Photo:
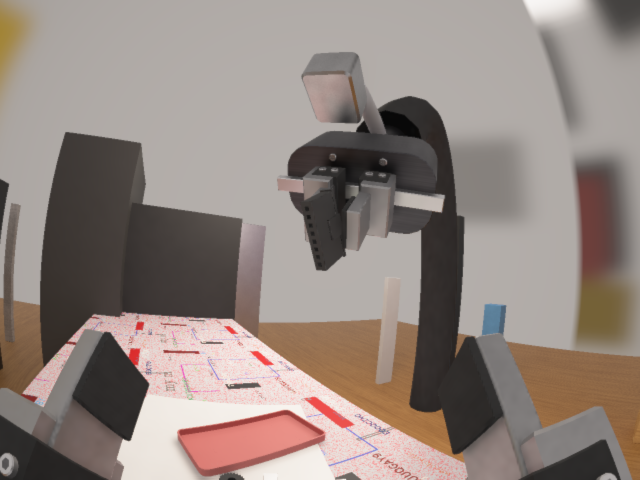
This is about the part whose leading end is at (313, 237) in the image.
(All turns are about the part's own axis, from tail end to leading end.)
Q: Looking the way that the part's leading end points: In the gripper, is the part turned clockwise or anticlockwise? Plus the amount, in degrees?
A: 14 deg clockwise
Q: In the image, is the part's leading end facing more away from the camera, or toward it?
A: toward
